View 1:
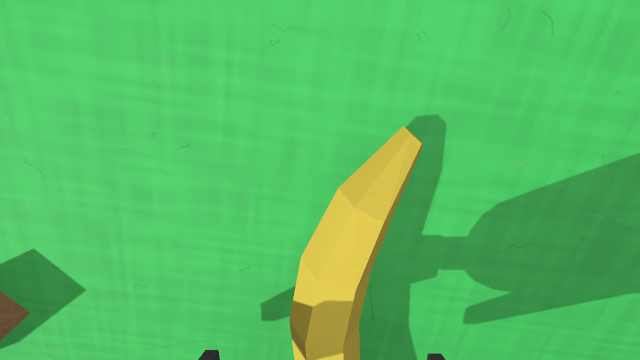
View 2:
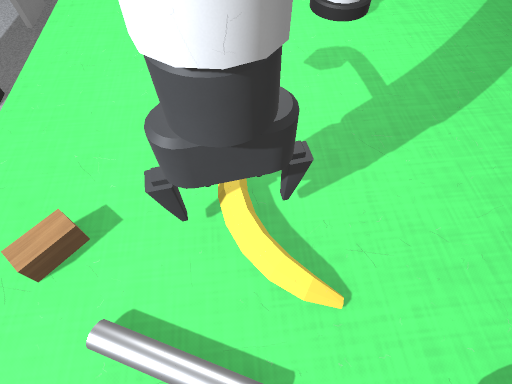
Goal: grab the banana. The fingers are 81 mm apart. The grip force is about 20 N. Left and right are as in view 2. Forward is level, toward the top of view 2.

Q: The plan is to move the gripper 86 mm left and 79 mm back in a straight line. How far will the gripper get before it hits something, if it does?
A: About 28 mm
